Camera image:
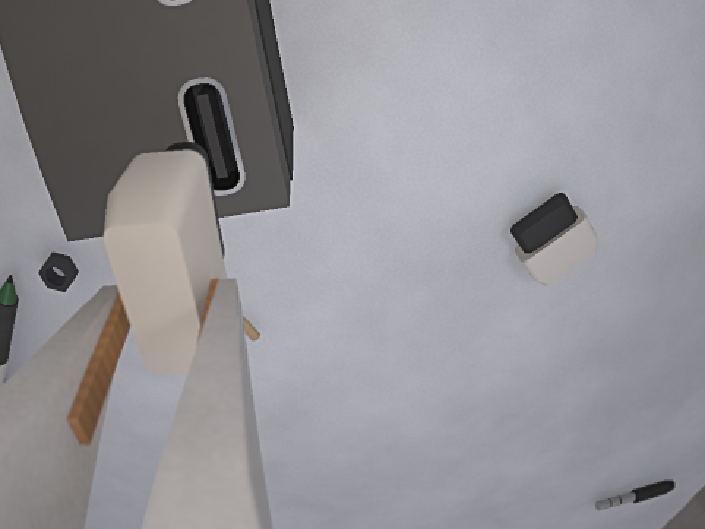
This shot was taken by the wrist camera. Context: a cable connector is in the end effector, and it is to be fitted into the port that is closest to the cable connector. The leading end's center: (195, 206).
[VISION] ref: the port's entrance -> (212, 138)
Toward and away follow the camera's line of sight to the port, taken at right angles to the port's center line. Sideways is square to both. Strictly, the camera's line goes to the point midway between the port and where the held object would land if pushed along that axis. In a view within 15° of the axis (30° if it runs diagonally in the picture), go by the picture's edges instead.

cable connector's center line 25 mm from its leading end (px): (163, 294)
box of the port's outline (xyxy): [183, 83, 239, 190]
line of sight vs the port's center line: 22 degrees
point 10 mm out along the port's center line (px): (204, 156)
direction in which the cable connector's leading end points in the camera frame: [-0.03, -0.42, 0.91]
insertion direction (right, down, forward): [-0.05, -0.41, 0.91]
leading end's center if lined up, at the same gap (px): (190, 192)
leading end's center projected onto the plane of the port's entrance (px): (215, 150)
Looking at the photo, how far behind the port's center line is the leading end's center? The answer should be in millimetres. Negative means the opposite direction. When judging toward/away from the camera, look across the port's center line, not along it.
+2
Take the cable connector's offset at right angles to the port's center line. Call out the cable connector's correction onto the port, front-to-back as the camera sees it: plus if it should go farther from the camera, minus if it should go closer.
-2 mm
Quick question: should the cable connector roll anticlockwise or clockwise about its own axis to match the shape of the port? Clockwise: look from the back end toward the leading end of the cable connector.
anticlockwise
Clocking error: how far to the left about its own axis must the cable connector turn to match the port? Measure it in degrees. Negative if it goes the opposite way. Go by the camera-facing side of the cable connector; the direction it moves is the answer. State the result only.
+5
